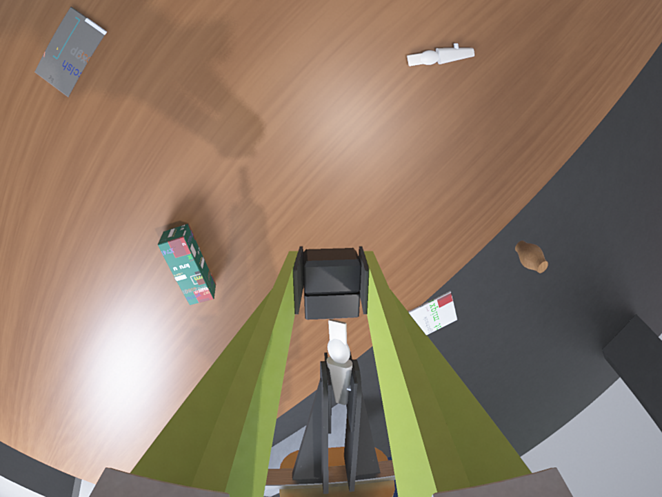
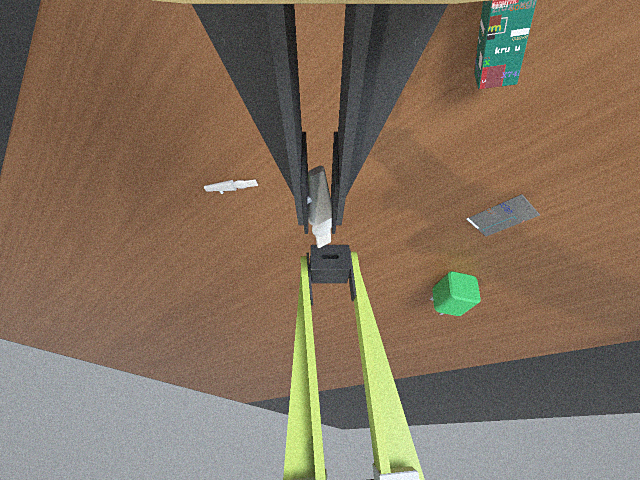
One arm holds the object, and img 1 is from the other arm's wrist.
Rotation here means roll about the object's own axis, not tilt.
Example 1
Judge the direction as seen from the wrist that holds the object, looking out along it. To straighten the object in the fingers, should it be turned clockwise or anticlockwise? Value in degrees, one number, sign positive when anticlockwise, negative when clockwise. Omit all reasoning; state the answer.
-29
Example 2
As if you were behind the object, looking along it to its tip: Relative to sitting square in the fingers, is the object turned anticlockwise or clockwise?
anticlockwise
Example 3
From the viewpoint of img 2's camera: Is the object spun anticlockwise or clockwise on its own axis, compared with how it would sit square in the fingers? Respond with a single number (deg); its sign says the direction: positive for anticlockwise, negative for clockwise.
29
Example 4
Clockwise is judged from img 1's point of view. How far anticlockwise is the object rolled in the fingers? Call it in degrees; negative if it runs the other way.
-29
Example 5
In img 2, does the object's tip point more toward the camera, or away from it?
away
